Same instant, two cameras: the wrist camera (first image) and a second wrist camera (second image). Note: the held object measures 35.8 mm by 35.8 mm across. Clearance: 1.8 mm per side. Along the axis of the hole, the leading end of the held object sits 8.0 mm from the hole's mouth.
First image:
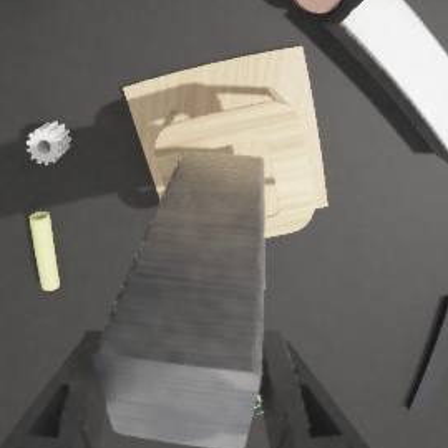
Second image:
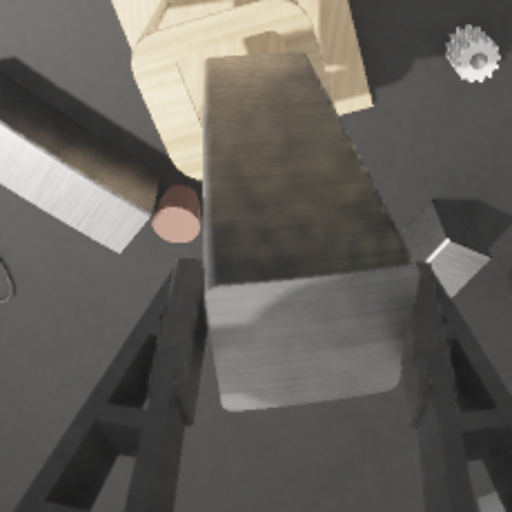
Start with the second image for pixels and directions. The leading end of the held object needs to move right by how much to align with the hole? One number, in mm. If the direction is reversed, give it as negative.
-5.5
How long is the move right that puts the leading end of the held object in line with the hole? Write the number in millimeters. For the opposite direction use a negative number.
-5.5
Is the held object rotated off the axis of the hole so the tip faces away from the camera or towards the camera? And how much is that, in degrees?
Away, 5°
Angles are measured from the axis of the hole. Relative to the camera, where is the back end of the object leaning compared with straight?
Toward the camera
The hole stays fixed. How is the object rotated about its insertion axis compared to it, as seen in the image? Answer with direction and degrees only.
clockwise 15 degrees
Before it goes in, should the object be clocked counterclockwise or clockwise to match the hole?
counterclockwise
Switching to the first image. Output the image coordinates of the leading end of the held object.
(221, 190)
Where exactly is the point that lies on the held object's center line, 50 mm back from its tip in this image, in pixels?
(207, 257)
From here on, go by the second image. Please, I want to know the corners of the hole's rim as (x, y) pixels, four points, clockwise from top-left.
(173, 57), (279, 27), (308, 121), (209, 146)
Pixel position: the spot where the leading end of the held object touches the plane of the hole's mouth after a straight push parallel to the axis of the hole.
(257, 92)
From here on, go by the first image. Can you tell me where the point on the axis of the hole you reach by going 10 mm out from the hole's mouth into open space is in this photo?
(233, 194)
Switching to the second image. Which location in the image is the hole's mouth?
(242, 90)
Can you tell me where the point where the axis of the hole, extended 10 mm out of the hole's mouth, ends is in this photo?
(241, 103)
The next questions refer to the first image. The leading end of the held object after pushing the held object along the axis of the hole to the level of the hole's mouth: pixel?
(220, 184)
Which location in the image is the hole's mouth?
(232, 185)
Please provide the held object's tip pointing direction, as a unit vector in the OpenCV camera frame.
[0.17, -0.63, 0.76]
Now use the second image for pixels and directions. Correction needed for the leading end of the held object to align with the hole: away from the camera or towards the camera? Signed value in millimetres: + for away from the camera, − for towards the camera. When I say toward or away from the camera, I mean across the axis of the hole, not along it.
-0.3
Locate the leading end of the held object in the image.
(257, 102)
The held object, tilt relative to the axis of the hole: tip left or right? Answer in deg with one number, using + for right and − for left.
-5
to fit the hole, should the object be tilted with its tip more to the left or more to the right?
right
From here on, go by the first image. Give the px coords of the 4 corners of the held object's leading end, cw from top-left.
(180, 151), (265, 157), (258, 228), (181, 221)
